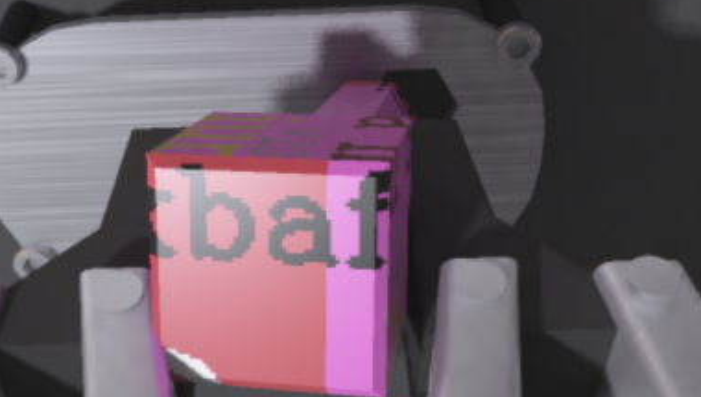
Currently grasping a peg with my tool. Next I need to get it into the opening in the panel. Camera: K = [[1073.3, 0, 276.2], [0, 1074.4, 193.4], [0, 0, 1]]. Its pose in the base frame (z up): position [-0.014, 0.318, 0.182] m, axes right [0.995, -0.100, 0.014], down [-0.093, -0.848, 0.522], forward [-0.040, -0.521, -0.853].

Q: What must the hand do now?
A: Tilt the peg's back end 7.7 degrees to the right and 20.1 degrees away from the viewer, pivoting on its tip. Shift the peg 6.1 mm to the right. Then slide it straight in.
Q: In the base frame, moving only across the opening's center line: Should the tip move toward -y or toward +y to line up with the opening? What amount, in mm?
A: 0.5 mm +y
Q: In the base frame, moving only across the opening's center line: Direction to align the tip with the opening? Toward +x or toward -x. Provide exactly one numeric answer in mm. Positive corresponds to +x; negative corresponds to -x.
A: 6.1
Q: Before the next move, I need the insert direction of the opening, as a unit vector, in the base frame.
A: [0.00, 0.00, -1.00]
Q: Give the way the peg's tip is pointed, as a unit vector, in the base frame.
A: [0.18, -0.32, -0.93]
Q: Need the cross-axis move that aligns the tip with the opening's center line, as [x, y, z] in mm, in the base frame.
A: [6.1, 0.5, 0.0]
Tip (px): (371,122)
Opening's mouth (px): (410,108)
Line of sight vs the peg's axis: 12.0 degrees
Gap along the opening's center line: 2.6 mm
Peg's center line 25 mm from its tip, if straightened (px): (388,214)
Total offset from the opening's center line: 6.1 mm
